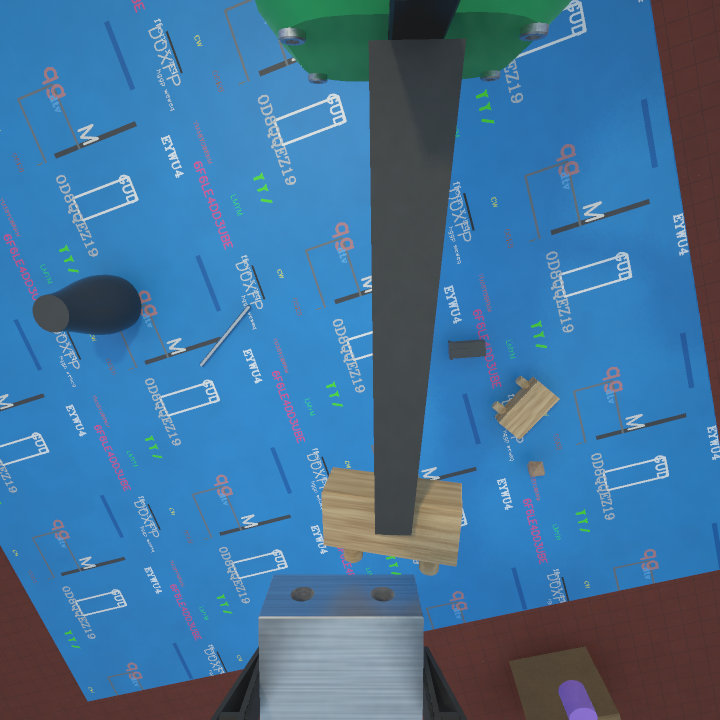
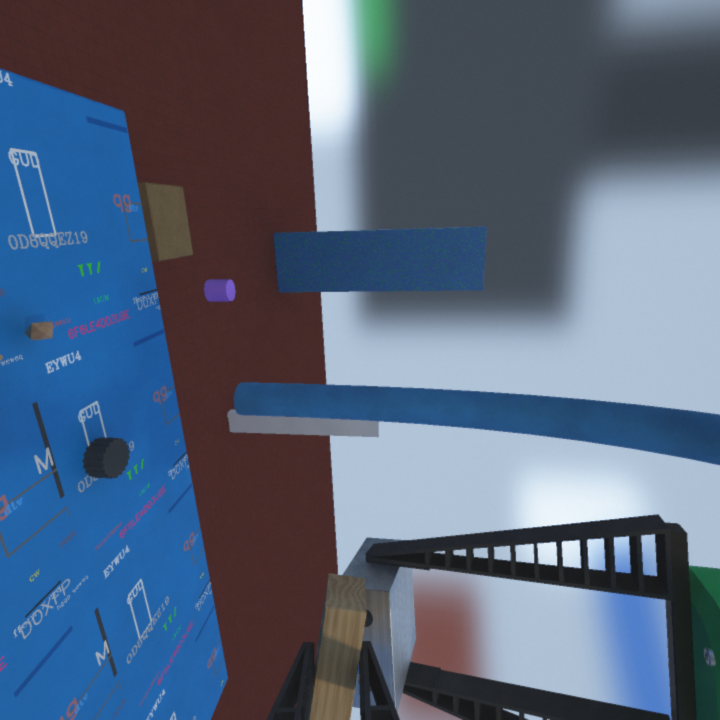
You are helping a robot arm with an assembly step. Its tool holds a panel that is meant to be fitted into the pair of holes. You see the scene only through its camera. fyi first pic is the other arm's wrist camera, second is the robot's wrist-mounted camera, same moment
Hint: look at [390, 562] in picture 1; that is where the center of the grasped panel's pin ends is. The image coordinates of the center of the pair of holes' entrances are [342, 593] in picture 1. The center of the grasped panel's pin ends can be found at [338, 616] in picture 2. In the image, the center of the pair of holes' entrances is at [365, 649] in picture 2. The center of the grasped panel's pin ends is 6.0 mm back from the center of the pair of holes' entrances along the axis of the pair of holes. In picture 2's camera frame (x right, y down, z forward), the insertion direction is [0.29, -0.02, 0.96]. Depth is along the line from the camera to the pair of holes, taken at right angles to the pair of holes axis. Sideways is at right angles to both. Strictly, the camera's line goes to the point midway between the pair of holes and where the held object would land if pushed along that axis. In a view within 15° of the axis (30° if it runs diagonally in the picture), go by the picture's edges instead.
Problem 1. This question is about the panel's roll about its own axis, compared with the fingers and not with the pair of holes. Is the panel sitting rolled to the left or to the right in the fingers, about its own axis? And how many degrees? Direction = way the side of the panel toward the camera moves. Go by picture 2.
9° right
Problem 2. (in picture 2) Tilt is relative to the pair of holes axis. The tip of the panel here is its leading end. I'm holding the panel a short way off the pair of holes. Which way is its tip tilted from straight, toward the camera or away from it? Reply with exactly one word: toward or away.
away
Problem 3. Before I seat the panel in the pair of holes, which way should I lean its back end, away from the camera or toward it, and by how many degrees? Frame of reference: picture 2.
Away from the camera, by 8 degrees.
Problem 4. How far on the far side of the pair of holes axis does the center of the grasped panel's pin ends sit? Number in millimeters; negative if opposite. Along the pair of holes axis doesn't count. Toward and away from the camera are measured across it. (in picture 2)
-10.5
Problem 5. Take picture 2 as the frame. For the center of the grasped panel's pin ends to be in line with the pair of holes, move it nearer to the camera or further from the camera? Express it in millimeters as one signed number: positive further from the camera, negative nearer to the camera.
10.5
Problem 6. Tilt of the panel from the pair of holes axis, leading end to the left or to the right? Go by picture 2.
left
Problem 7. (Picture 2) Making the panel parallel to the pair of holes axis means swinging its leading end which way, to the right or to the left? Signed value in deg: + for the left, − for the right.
-16
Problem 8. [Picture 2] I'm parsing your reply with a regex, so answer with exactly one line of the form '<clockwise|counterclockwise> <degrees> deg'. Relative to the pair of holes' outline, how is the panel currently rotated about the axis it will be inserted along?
clockwise 12 deg
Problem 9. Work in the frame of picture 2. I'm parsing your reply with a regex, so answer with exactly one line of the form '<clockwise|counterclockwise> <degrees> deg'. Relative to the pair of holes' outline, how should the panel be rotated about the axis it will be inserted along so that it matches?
counterclockwise 12 deg
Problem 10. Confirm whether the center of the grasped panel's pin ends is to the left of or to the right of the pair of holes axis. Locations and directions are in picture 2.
left
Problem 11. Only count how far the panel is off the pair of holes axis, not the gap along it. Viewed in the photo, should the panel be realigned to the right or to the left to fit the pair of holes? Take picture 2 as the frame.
Right
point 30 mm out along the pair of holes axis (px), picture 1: [342, 505]
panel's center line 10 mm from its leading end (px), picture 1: [391, 540]
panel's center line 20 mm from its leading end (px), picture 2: [337, 650]
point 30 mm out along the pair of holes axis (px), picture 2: [341, 708]
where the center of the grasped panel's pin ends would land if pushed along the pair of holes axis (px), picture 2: [343, 607]
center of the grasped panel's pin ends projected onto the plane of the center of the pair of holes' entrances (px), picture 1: [390, 579]
